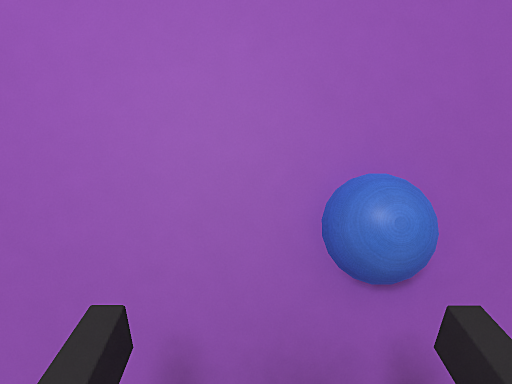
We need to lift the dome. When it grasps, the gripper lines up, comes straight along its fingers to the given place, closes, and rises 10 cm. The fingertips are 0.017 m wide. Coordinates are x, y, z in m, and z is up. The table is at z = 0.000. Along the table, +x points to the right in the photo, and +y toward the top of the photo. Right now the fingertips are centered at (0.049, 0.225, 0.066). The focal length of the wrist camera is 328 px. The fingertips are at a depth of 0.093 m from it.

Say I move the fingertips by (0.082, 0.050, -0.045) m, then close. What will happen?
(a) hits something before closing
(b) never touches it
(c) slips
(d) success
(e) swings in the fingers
a

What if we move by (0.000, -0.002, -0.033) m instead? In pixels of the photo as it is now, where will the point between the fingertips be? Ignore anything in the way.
(276, 314)

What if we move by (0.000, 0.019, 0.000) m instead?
(284, 258)

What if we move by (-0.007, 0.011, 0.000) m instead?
(262, 289)
